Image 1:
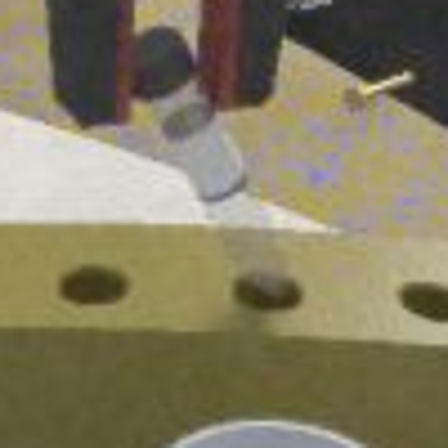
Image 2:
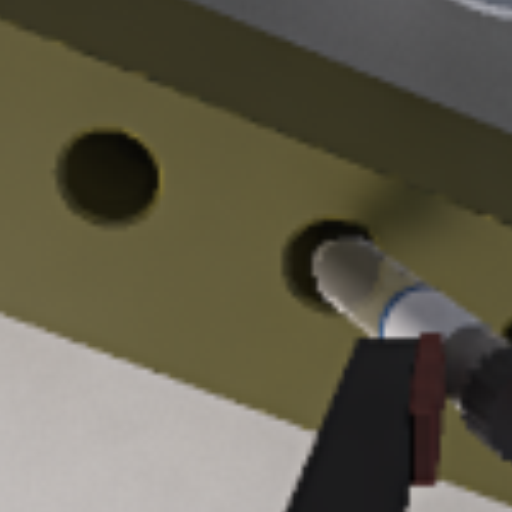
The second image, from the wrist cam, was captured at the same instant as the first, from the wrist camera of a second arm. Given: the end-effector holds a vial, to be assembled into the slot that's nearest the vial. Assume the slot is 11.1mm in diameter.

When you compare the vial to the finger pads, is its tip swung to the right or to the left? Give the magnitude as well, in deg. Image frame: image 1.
right, 29°
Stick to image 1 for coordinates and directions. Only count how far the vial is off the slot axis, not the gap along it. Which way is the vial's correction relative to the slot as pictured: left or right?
Left
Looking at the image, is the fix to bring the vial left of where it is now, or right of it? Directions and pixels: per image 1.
The fix is to bring it left.
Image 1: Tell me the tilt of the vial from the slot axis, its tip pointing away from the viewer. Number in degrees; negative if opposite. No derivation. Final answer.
17
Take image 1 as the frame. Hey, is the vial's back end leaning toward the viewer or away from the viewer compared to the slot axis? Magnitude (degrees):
toward, 17°
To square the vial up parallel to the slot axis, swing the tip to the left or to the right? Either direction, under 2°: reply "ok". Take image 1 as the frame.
left
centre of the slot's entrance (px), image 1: [266, 290]
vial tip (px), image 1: [278, 292]
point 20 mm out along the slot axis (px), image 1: [278, 178]
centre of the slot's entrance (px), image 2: [333, 265]
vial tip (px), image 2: [324, 251]
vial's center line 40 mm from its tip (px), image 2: [486, 377]
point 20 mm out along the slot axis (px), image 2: [313, 334]
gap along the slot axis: 0.6 mm
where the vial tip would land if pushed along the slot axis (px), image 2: [324, 249]
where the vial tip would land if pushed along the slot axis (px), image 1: [278, 295]
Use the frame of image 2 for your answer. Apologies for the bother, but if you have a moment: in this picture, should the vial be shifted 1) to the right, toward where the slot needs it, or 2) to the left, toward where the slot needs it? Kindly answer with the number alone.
1
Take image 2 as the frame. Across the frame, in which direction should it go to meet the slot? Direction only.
right
